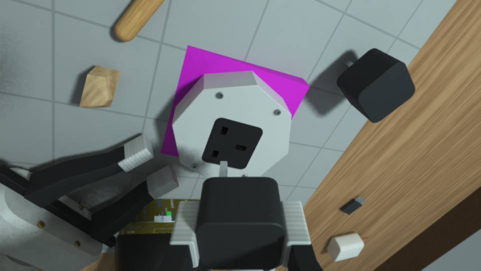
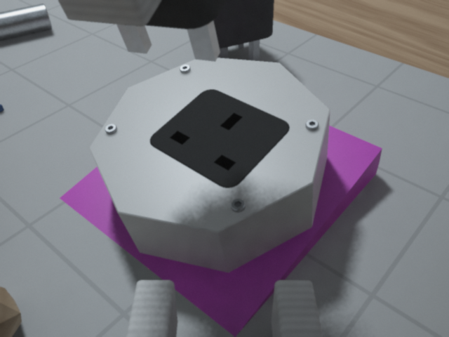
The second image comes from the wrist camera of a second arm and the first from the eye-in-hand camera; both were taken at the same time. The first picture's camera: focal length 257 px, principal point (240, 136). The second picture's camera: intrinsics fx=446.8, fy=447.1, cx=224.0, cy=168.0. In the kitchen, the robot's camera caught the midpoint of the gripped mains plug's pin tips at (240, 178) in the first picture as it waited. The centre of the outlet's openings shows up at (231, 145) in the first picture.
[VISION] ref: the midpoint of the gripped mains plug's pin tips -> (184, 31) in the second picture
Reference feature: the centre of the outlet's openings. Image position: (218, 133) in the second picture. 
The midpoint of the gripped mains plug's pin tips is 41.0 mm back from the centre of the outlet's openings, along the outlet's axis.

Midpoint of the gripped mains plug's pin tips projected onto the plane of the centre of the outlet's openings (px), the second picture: (206, 127)
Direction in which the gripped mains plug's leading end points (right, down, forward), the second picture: [0.16, 0.56, 0.82]
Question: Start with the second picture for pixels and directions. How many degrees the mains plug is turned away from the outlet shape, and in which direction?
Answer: 21° counterclockwise
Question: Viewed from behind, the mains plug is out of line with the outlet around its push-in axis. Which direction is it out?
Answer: Counterclockwise
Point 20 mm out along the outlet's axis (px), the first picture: (233, 163)
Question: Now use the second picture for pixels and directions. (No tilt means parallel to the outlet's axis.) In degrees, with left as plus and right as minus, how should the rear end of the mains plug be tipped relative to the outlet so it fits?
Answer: -2°
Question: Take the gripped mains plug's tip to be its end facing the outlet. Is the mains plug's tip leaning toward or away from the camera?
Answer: It's leaning away from the camera.
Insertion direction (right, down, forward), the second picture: [0.13, 0.64, 0.76]
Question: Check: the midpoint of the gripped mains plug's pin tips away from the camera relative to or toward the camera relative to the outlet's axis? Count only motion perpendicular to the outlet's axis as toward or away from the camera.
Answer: Away
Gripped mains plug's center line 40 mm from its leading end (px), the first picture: (240, 236)
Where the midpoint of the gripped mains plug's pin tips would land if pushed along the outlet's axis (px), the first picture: (234, 139)
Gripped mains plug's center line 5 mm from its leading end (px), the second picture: (181, 18)
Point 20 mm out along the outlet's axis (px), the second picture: (210, 91)
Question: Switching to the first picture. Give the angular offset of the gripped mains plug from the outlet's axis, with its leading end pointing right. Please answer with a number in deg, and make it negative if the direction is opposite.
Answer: 6
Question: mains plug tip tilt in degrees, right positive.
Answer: 6
